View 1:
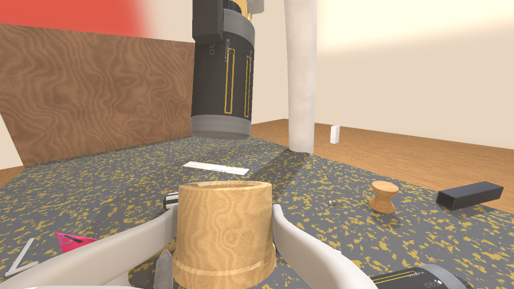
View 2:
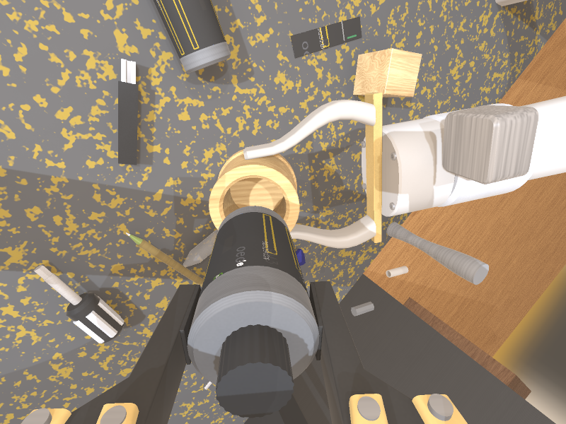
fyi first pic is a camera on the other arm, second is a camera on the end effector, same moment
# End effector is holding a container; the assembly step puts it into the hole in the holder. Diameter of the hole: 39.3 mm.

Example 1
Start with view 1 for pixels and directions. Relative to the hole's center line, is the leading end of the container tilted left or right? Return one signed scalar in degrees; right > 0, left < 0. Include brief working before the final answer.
Leading end at (221, 137)
50 mm back along its center line: (224, 61)
If it were straight, that would be at (222, 64)
The difference has a component of 2.8 px right
At about 1.54 px/mm, that's 2.8 / 1.54 = 1.8 mm
Its rear end leans asin(1.8 / 50) = 2° that way, so its leading end points left
Answer: -2
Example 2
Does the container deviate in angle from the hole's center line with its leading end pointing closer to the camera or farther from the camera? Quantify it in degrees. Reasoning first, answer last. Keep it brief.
If it were straight, the container would be seen about 99° from end-on
It's seen about 94° from end-on
Its rear end leans 99 - 94 = 5° closer to the camera, so its leading end points farther from the camera
Answer: Farther, 5 degrees
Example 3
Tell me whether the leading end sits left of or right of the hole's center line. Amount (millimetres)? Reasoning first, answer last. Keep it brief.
Leading end at (221, 137), hole at (227, 184)
Gap along the axis ≈ 29.3 mm
Pushed straight in, it lands at (220, 184)
Its miss has a component of 6.7 px left
Scale that way ≈ 1.63 px/mm
Offset = 6.7 / 1.63 = 4.1 mm
Answer: Left, 4.1 mm
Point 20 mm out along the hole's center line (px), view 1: (227, 152)
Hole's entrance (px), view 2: (254, 209)
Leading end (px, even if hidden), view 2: (253, 238)
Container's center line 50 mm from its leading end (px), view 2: (254, 300)
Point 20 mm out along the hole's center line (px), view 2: (252, 223)
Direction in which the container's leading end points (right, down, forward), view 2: [-0.10, -0.35, 0.93]
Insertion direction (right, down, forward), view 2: [-0.04, -0.41, 0.91]
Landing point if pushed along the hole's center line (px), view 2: (256, 215)
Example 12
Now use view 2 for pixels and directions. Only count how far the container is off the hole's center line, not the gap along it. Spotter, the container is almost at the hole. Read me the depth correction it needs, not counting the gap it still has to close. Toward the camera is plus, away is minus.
+3.7 mm
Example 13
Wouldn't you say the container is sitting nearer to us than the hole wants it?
No
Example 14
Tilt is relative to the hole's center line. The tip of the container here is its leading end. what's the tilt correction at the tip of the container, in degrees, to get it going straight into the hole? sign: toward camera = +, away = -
+4°
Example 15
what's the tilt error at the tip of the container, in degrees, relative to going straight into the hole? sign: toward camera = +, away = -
-4°
